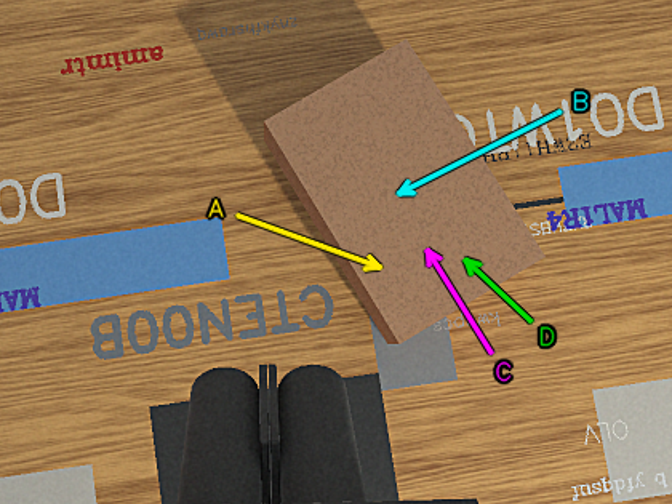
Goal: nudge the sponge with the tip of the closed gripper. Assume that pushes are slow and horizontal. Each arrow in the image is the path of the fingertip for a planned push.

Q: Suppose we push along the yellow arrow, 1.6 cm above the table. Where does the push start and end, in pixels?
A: From [237, 215] to [379, 267]

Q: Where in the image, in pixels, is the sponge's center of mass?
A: [396, 195]

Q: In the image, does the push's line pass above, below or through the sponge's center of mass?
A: Below it

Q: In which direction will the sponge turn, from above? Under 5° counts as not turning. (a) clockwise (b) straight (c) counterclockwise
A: c
